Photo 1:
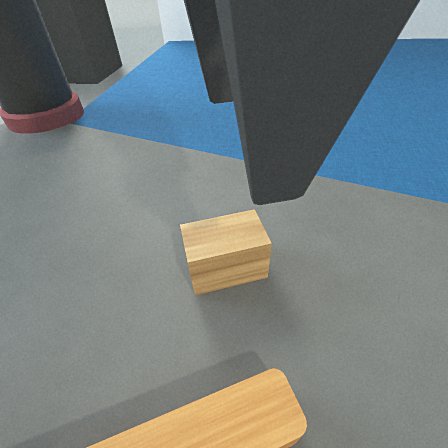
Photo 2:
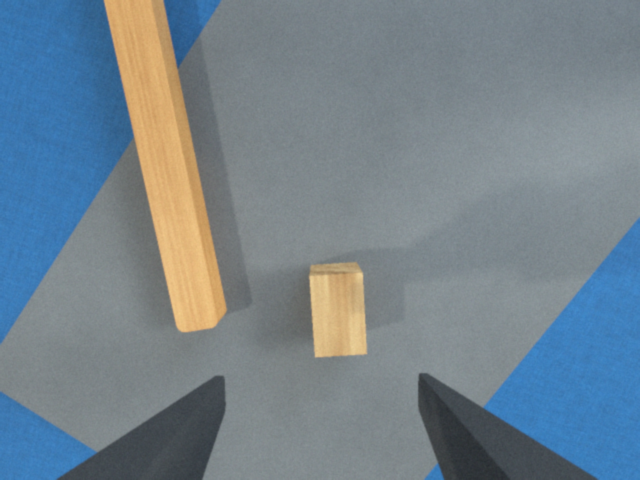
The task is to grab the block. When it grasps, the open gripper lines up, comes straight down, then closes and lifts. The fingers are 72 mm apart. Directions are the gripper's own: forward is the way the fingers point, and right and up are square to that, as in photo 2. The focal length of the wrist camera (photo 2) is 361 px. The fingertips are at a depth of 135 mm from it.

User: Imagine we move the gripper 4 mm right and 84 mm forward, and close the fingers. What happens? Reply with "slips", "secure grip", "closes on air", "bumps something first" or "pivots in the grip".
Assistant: secure grip
